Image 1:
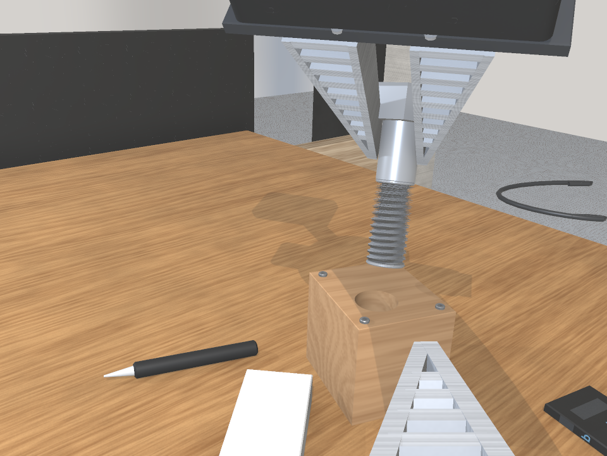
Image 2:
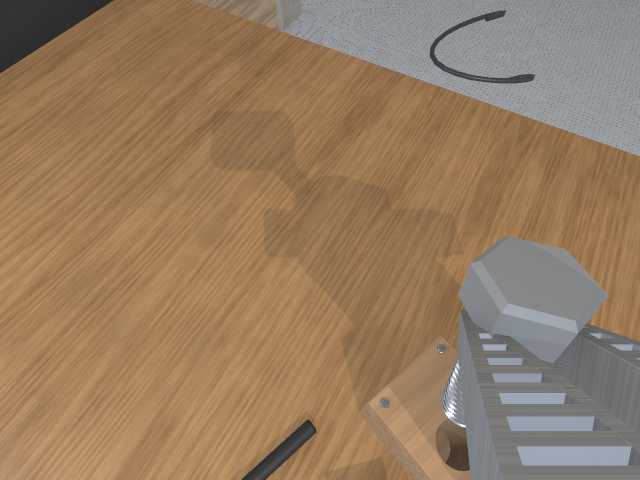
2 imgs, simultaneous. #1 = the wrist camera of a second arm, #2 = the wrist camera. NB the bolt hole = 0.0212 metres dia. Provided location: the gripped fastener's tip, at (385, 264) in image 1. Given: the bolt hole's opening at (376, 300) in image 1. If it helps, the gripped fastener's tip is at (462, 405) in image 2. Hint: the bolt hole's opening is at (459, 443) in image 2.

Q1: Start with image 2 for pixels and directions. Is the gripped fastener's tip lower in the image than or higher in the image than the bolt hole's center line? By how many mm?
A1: Higher, 14.3 mm
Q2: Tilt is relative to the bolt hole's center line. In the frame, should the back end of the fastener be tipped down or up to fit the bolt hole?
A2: down
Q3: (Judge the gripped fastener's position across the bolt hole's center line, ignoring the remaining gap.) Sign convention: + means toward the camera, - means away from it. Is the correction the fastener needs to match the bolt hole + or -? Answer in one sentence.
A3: The correction is +.
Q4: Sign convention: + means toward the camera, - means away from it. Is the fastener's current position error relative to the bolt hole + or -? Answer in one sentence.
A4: The error is -.
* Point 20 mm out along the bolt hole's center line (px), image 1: (379, 263)
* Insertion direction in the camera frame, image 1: [-0.03, 0.93, 0.38]
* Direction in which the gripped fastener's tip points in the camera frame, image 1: [-0.11, 0.99, 0.10]
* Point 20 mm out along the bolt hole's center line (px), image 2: (474, 442)
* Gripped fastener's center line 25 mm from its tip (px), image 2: (478, 379)
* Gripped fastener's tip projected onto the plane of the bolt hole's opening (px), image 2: (453, 408)
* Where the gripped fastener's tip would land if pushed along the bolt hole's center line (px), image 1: (382, 287)
